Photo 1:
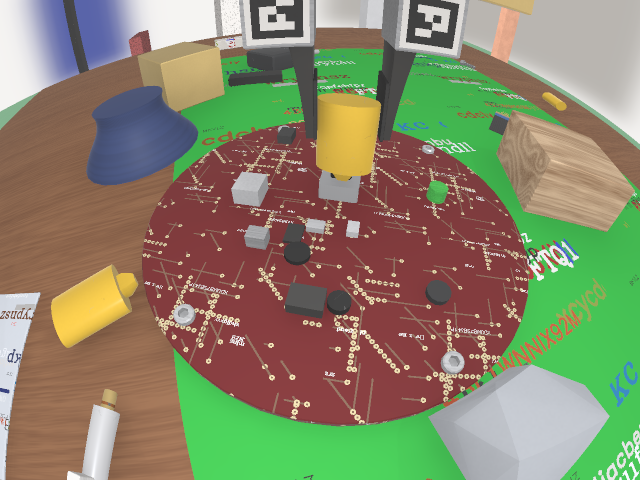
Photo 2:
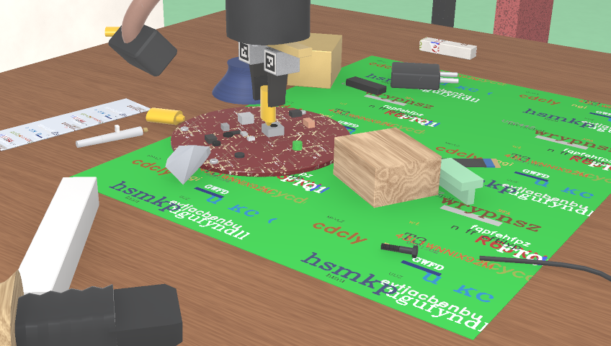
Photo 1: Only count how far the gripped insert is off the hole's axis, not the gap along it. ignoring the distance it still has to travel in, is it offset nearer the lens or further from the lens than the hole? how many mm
nearer the lens, 4.3 mm
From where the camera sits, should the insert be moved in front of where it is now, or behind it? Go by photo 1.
behind
